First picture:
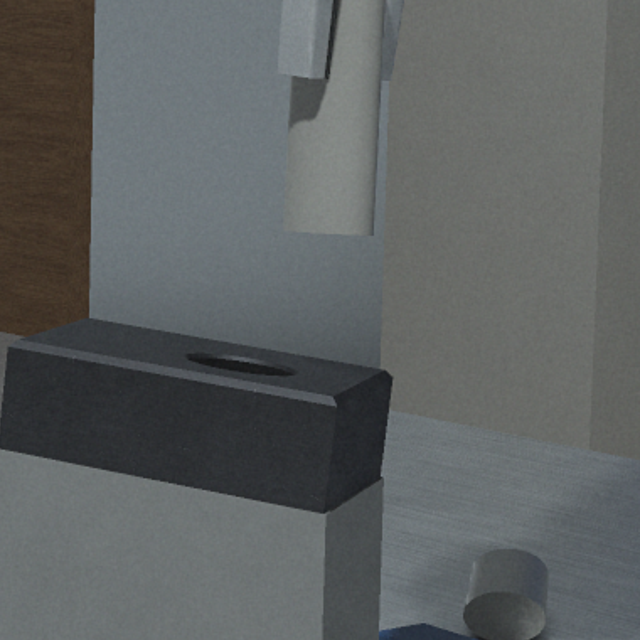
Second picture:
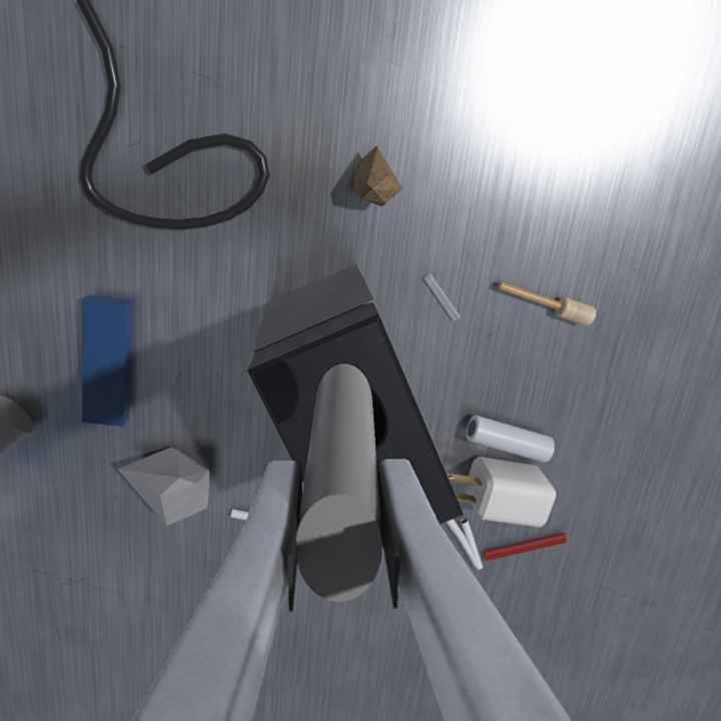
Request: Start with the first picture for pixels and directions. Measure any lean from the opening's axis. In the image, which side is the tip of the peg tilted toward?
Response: Right
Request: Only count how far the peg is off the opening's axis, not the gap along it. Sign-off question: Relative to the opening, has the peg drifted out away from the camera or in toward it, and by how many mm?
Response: In toward the camera, 7.4 mm
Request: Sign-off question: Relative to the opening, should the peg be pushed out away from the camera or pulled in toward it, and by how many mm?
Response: Out away from the camera, 7.4 mm
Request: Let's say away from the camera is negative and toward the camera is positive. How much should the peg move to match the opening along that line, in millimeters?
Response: -7.4 mm
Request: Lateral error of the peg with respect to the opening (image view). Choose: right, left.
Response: Right
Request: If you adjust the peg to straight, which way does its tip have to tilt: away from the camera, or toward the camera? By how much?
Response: Away from the camera, 7 degrees
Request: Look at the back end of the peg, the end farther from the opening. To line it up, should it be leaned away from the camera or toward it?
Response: Toward it
